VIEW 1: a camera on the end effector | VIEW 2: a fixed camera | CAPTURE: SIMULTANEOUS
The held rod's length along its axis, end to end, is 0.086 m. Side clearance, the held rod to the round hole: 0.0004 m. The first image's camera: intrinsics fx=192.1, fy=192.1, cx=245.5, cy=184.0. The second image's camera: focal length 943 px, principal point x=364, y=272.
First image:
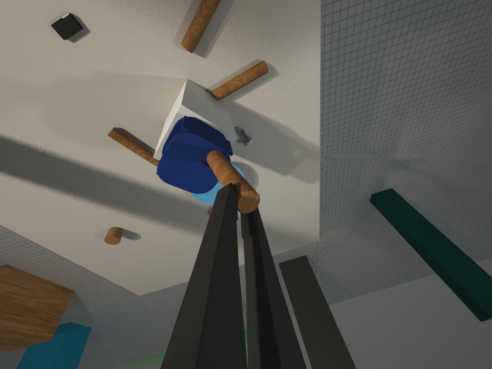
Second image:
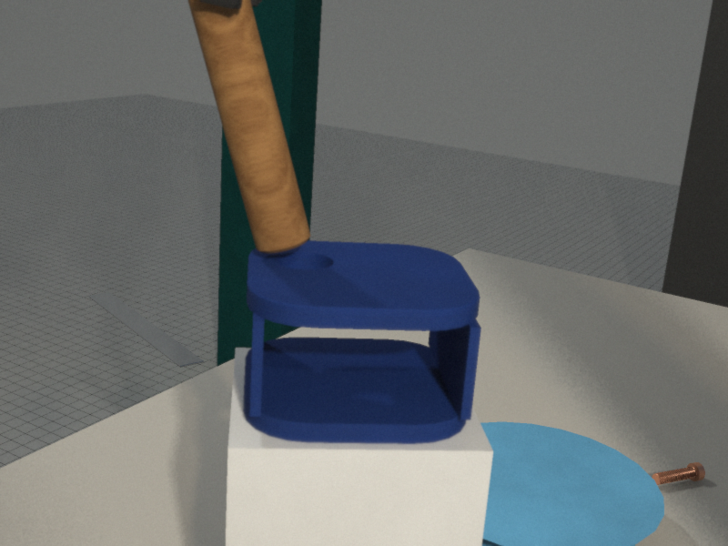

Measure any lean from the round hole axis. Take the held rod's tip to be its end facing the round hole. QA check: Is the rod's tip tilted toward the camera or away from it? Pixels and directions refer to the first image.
The tip is tilted 12° away from the camera.

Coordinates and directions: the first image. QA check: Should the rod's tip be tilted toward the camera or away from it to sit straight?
The tip should be tilted 12° toward the camera.
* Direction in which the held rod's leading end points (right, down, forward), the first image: [-0.38, -0.44, 0.81]

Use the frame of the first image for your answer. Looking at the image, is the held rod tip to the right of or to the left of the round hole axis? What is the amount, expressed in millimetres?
Right, 5 mm

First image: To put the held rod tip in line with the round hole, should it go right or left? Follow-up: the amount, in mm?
Left, 5 mm

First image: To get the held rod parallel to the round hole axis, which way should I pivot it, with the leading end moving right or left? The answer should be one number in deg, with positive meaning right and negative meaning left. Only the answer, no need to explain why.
12

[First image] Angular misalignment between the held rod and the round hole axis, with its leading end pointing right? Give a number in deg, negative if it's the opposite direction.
-12
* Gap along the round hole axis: 4 mm
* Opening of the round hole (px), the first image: x=210, y=159
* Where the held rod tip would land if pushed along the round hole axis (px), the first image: x=214, y=155

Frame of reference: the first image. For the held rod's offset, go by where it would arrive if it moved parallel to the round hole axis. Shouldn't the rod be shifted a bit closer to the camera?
No
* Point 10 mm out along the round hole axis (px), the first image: x=210, y=165
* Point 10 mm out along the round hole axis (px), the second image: x=306, y=229
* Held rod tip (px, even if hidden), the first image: x=214, y=158
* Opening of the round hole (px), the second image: x=304, y=260
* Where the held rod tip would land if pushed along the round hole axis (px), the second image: x=283, y=258
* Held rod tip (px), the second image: x=284, y=245

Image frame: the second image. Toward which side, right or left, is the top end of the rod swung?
left

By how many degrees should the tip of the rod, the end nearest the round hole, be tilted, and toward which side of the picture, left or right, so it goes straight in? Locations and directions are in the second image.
17° to the left

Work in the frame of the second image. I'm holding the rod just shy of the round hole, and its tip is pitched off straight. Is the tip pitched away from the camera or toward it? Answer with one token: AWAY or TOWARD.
TOWARD
